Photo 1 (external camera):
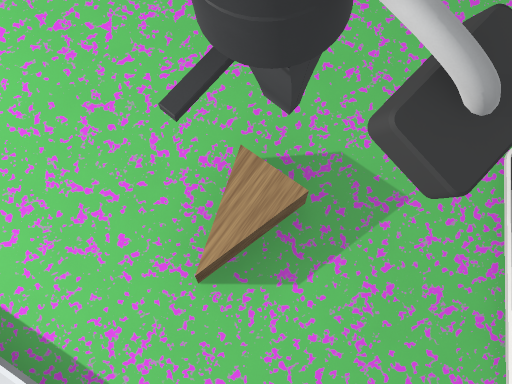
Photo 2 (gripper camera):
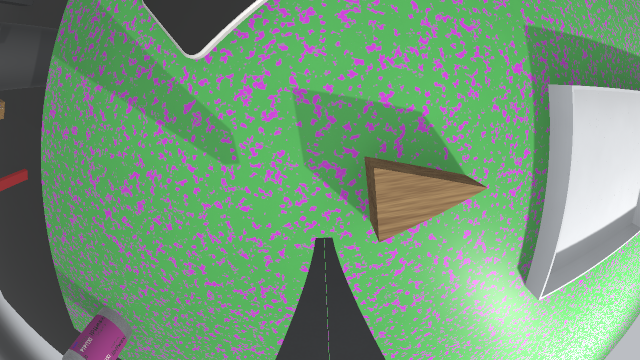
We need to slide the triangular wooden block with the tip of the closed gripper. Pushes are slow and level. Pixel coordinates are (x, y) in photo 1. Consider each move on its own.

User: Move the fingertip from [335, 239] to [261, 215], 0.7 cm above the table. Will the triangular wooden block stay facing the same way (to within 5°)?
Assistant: No

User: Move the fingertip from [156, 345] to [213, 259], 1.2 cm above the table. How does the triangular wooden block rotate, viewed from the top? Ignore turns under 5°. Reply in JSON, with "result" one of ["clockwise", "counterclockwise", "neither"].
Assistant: {"result": "neither"}

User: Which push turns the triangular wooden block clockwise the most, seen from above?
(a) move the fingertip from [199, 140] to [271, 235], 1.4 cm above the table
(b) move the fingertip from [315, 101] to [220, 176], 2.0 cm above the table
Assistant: (a)

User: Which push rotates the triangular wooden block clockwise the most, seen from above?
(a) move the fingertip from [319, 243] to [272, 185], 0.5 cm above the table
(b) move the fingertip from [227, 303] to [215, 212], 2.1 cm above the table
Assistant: (b)
